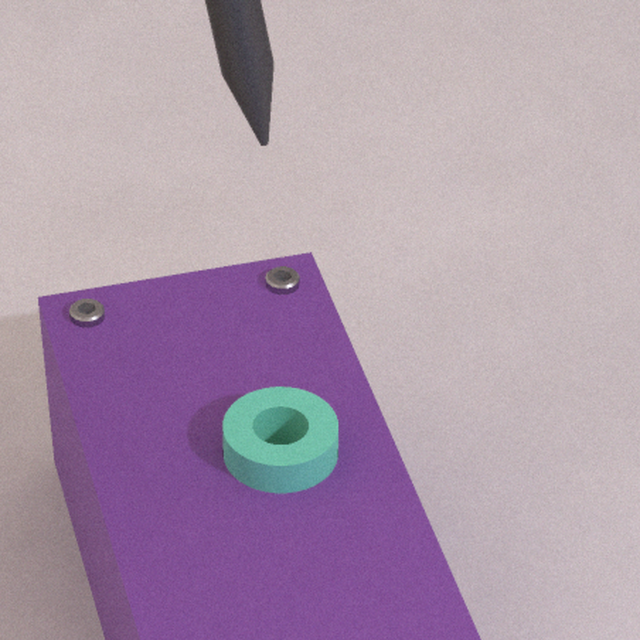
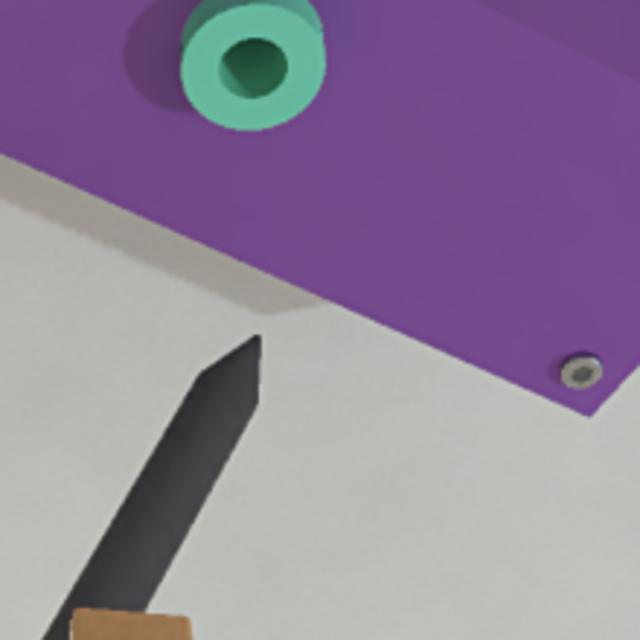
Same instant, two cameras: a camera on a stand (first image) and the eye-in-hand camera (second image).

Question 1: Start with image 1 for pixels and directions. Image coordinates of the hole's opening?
(280, 425)
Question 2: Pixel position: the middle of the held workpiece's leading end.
(264, 144)
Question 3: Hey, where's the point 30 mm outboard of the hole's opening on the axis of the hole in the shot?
(280, 228)
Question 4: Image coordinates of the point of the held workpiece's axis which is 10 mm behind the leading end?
(245, 55)
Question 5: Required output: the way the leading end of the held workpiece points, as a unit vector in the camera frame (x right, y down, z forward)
[0.18, 0.85, 0.49]
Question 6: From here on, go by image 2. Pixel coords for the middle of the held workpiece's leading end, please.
(257, 338)
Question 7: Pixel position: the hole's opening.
(253, 68)
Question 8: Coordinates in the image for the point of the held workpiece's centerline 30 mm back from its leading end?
(137, 549)
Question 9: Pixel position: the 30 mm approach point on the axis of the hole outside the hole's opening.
(264, 245)
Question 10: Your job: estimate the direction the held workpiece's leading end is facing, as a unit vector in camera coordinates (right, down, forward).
[0.42, -0.63, 0.65]
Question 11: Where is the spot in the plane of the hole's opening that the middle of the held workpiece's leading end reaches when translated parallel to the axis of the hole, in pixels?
(242, 81)
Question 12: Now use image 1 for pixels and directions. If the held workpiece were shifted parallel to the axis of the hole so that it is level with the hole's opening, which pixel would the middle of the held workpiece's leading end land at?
(266, 427)
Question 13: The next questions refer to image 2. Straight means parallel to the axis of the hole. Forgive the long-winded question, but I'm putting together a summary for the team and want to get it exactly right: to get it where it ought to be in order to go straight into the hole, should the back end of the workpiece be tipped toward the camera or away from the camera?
Away
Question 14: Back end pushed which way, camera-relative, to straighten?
Away from the camera.
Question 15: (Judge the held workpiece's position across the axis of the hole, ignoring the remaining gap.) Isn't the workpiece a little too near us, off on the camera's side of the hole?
No
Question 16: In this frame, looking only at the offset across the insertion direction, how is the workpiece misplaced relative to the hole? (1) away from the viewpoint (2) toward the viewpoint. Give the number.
1
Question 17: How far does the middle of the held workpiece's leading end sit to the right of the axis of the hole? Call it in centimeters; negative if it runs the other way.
-0.11
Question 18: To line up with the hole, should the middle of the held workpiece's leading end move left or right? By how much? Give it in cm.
Right, 0.11 cm
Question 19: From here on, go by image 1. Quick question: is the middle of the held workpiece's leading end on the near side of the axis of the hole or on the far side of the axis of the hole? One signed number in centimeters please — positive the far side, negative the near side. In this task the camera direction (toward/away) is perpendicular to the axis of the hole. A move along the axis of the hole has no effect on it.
-0.03
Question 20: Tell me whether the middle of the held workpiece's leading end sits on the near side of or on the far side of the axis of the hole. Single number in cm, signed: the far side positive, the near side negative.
-0.03
